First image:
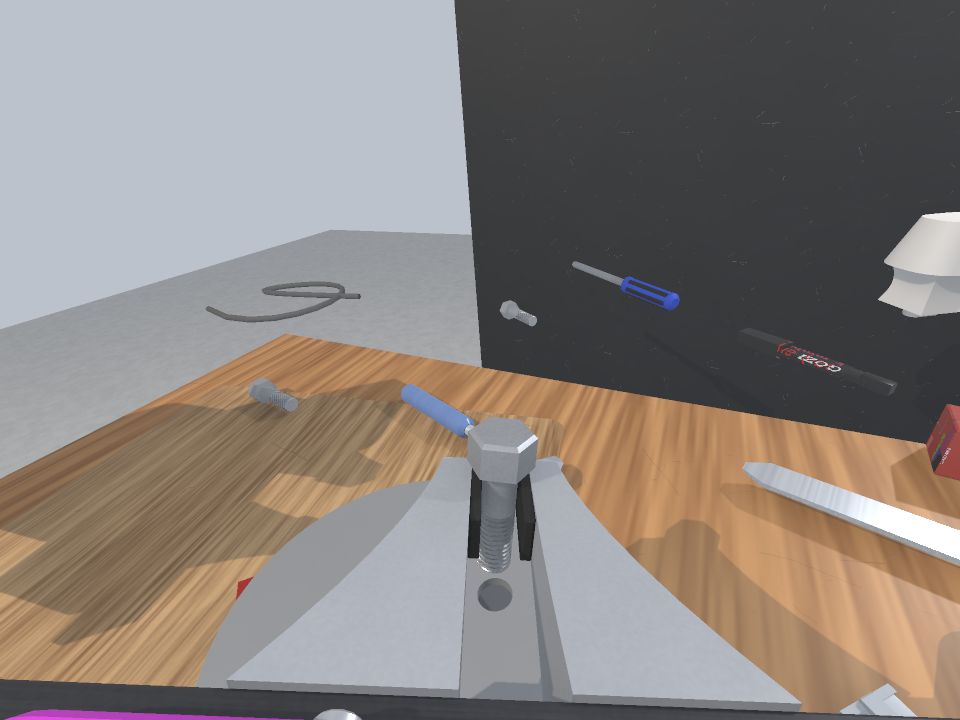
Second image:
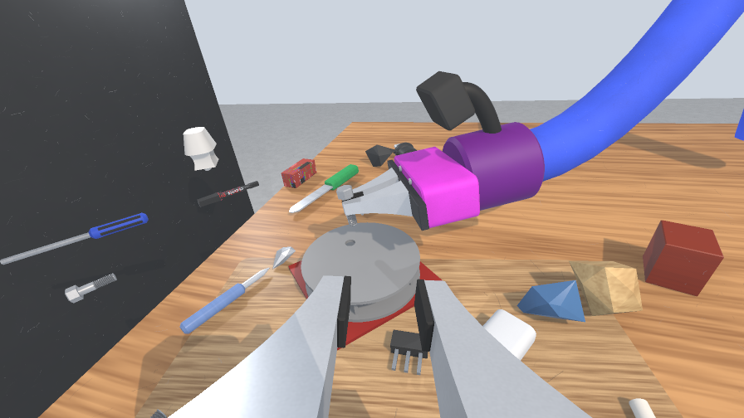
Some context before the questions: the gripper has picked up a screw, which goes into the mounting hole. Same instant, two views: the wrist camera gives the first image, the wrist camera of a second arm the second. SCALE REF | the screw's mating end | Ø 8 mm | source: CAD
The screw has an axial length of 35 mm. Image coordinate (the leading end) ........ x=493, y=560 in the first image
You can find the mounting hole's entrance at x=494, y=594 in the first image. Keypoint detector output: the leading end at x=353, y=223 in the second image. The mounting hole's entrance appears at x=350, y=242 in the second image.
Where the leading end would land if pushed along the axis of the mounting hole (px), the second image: x=355, y=241
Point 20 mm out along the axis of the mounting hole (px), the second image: x=347, y=224
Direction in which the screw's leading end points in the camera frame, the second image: [0.20, 0.88, 0.44]
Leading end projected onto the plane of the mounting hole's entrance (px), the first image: x=497, y=612
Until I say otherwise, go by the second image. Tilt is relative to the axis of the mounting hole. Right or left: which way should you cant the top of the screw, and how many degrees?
Right, 6 degrees
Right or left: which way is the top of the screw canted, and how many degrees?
Left, 6 degrees
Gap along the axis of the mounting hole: 19.8 mm
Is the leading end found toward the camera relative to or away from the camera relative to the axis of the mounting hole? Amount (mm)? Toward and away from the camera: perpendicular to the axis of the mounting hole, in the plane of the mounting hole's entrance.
Away, 0.8 mm
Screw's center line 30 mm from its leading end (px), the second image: x=345, y=193
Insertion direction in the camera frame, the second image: [0.08, 0.85, 0.53]
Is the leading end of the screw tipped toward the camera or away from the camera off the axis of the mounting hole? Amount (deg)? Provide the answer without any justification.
Toward, 6 deg
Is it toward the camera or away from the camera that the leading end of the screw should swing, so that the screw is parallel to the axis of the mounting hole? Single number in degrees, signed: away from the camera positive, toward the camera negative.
6
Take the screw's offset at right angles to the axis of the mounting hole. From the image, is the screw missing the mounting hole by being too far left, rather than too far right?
No
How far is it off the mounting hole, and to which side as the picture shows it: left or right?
4.9 mm to the right
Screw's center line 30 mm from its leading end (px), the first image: x=501, y=451
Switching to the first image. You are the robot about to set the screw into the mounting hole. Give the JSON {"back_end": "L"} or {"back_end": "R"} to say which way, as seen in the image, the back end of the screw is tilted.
{"back_end": "R"}
